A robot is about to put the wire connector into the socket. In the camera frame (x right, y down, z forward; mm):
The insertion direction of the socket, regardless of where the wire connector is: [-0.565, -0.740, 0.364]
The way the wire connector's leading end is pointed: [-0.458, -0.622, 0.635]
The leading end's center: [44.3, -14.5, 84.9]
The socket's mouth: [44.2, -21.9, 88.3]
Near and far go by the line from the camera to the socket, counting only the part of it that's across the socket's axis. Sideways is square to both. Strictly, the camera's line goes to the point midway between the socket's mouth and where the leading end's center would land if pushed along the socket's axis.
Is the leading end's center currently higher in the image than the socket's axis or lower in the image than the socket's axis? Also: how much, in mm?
3.4 mm lower
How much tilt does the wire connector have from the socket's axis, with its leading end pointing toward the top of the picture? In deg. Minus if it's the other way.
-8
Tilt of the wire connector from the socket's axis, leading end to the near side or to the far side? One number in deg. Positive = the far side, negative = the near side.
16
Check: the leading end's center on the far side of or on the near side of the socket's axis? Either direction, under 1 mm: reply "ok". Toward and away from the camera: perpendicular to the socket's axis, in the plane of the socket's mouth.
Near side
